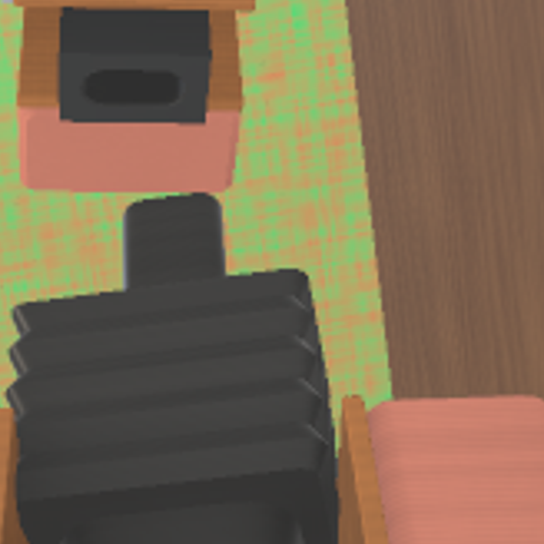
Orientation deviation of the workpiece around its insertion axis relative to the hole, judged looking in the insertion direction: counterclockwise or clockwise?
counterclockwise

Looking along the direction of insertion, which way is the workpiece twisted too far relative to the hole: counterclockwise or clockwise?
counterclockwise

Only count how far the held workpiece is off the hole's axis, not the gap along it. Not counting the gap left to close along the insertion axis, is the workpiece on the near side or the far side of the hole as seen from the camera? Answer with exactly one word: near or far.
far

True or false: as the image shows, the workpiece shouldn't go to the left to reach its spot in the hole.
False

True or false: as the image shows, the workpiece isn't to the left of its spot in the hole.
True
